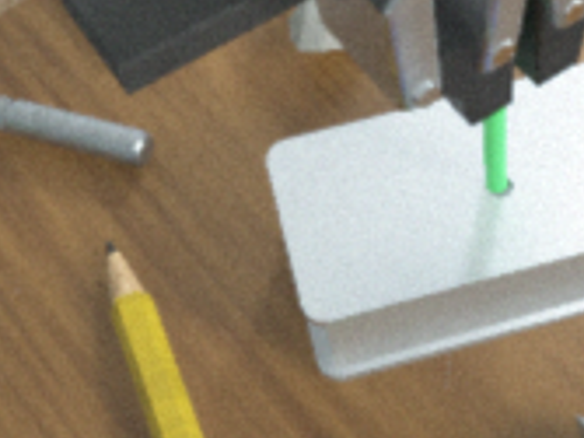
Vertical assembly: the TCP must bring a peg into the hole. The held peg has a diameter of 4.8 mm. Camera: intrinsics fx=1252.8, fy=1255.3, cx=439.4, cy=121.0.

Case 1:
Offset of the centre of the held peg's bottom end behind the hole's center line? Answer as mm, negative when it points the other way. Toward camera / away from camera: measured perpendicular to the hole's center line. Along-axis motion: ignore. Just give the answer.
0.7
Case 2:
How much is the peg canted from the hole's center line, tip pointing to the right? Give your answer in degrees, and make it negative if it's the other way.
0
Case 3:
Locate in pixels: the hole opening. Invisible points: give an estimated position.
(500, 186)
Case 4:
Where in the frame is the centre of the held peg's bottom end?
(495, 183)
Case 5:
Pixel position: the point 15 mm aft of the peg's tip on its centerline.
(494, 140)
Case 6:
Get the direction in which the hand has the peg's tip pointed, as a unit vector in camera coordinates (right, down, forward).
[0.05, 0.60, 0.80]
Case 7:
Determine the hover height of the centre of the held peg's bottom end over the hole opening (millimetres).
0.1 mm
